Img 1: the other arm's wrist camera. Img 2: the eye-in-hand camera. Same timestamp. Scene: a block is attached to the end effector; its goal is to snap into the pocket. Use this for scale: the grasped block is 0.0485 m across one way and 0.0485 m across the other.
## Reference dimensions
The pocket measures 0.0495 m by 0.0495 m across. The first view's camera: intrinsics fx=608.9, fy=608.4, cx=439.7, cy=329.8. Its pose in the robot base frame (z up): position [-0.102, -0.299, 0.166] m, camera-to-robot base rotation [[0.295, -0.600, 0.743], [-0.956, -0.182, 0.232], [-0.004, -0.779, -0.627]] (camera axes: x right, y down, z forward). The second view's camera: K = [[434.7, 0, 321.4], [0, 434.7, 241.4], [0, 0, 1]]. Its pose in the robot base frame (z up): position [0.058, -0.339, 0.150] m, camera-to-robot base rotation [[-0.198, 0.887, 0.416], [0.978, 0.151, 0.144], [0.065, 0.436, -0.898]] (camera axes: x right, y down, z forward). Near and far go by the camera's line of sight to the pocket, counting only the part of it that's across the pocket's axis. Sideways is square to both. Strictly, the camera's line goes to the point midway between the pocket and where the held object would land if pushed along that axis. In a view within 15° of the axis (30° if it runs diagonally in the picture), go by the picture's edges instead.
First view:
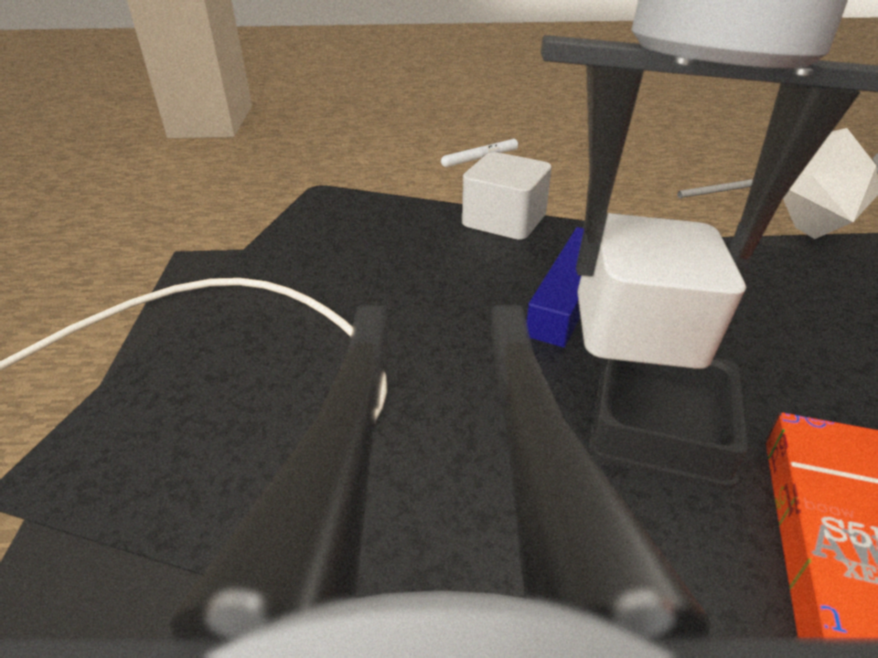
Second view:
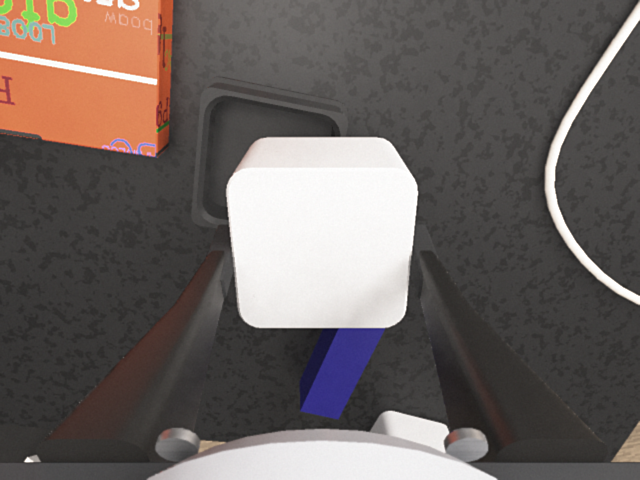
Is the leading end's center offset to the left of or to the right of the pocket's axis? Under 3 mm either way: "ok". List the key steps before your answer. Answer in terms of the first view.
Leading end at (640, 324), pocket at (673, 390)
Gap along the axis ≈ 33.0 mm
Pushed straight in, it lands at (625, 382)
Its miss has a component of 48.6 px to the left
Scale that way ≈ 2.41 px/mm
Offset = 48.6 / 2.41 = 20.2 mm
Final answer: left

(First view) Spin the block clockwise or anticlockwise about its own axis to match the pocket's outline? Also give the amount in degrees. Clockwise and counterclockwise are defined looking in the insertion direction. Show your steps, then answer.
Across its leading end, its midline runs from (582, 318) to (697, 330)
Matched to the pocket, that would run from (582, 311) to (699, 337)
So it's rolled about 11° anticlockwise
Final answer: clockwise, 11 degrees

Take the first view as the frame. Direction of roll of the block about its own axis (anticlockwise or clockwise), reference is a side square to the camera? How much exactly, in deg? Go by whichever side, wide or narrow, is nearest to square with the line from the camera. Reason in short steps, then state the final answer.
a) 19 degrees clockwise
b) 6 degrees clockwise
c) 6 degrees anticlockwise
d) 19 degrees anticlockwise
Across its leading end, its midline runs from (582, 318) to (697, 330)
Square to the camera, that would run from (584, 307) to (699, 342)
So it's rolled about 19° anticlockwise
Final answer: d

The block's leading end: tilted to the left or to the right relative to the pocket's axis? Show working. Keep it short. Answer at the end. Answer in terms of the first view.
Leading end at (640, 324)
30 mm back along its center line: (661, 263)
If it were straight, that would be at (656, 262)
The difference has a component of 5.3 px to the right
At about 2.77 px/mm, that's 5.3 / 2.77 = 1.9 mm
Its rear end leans asin(1.9 / 30) = 4° that way, so its leading end points to the left
Final answer: left
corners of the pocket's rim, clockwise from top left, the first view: (619, 345), (730, 365), (737, 445), (610, 418)
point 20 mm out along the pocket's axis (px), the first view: (684, 356)
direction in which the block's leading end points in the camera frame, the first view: [-0.06, 0.77, 0.64]
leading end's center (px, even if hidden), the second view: (321, 207)
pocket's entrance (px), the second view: (266, 172)
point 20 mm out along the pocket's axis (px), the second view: (264, 187)
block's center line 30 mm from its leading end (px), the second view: (321, 246)
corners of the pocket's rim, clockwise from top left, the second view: (210, 97), (339, 122), (314, 235), (200, 217)
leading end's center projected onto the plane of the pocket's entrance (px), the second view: (316, 178)
